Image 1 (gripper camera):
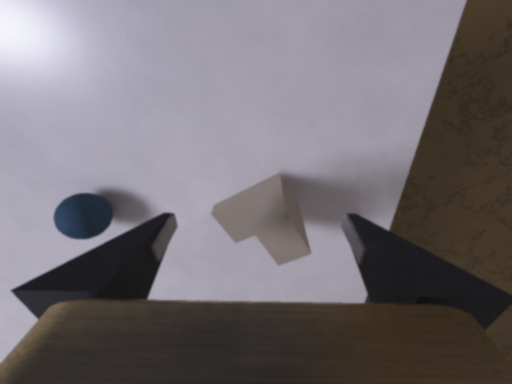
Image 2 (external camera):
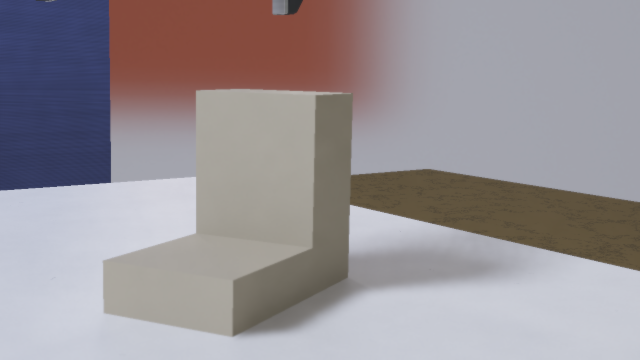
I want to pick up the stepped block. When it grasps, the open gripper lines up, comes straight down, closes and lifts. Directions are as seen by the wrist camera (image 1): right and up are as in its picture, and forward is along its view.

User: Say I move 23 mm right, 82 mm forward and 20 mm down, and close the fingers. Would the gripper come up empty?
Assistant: No

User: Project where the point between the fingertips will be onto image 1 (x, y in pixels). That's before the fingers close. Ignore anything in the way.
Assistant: [280, 229]

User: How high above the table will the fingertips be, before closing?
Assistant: 44 mm
